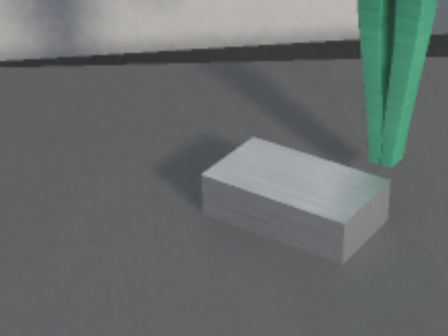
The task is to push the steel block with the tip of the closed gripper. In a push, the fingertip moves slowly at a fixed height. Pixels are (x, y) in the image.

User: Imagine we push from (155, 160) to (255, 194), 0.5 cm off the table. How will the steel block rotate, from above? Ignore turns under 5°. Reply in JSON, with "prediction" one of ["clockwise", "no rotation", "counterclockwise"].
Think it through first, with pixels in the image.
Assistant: In the image, it goes mostly right.
The center of mass is at (295, 197). Projected to the push's height, it's at (295, 208).
The push's line passes through the center of mass.
Pushing right, through the center of mass, slides it with almost no turn.
Answer: {"prediction": "no rotation"}
